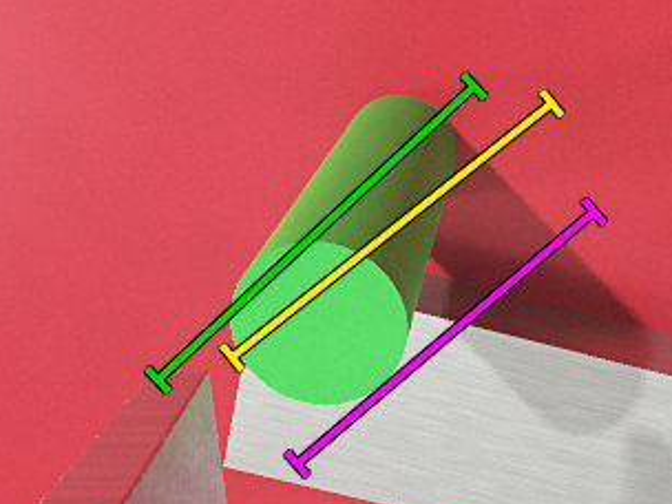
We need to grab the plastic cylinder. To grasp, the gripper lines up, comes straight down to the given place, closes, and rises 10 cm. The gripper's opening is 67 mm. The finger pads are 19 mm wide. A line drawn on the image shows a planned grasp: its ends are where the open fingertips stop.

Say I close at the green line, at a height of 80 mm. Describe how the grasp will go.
It's held firmly, and lifts cleanly.
